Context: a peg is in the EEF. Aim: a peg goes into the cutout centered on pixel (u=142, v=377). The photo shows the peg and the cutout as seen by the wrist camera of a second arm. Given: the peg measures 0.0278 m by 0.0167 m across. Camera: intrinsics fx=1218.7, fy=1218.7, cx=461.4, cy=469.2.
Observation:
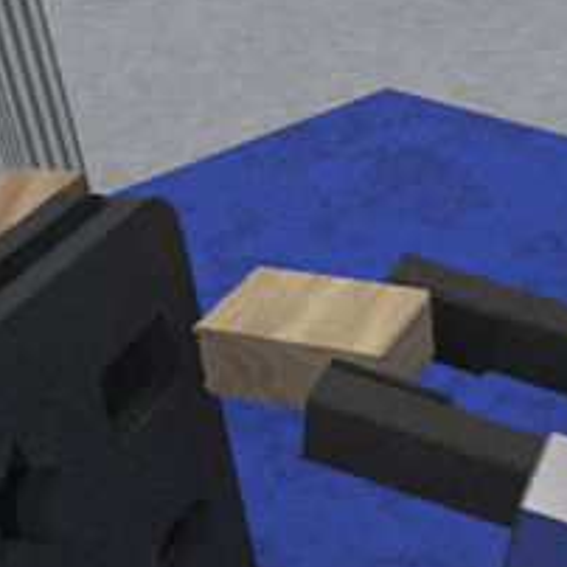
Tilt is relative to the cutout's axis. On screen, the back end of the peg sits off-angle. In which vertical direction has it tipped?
Down

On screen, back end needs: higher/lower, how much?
Higher, 3°

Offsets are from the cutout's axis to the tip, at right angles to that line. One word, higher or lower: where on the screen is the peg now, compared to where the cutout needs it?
higher

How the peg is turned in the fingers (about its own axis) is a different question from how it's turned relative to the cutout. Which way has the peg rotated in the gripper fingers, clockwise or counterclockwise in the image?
Clockwise

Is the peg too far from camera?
Yes

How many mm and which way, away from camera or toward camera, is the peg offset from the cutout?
14.9 mm away from the camera.

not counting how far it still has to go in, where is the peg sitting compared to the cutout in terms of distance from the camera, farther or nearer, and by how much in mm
farther, 14.9 mm

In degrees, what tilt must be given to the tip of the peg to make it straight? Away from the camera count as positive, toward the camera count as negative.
-2°
